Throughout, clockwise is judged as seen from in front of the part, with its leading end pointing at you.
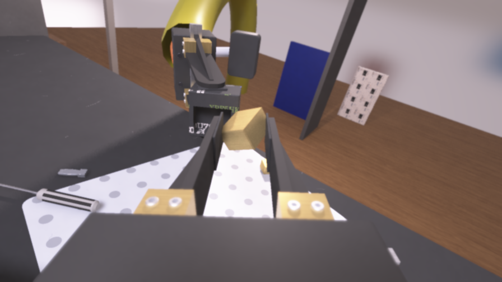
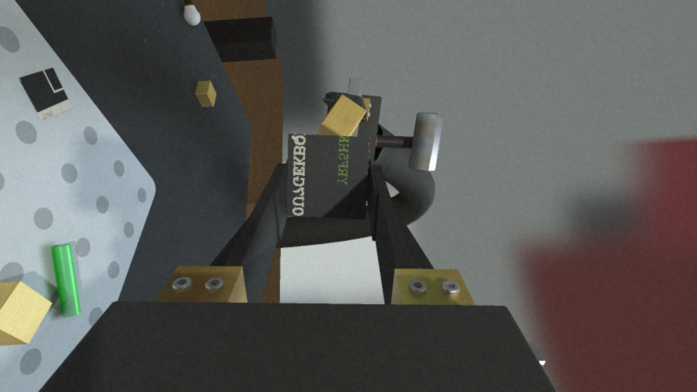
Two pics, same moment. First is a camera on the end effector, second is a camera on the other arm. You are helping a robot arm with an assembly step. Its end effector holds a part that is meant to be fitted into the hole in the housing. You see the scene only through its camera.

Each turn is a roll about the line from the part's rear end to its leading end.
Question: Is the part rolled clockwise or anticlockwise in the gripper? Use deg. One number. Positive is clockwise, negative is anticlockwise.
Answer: 30
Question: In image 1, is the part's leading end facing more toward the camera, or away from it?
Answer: away
